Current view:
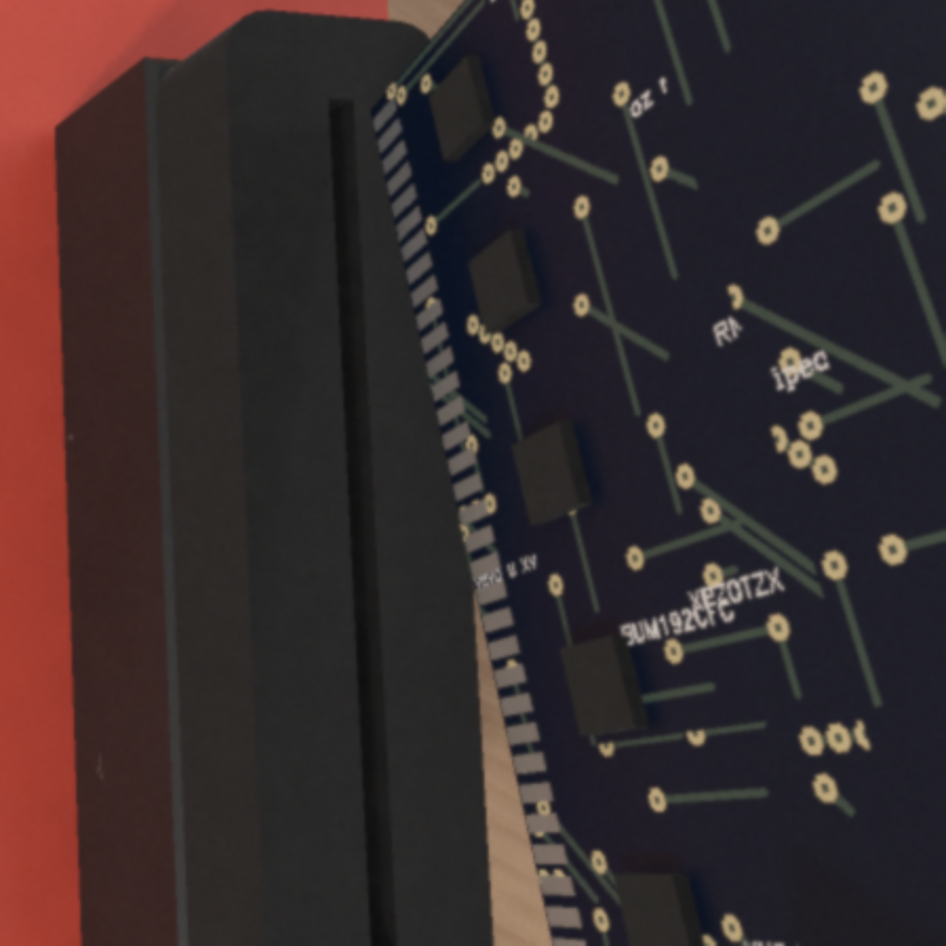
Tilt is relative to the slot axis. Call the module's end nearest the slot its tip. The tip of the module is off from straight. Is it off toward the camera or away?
away
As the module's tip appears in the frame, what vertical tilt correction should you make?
Tip tilted up
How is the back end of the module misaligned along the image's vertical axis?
Tilted up
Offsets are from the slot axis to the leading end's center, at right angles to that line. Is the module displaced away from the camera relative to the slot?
Yes
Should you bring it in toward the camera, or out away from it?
In toward the camera
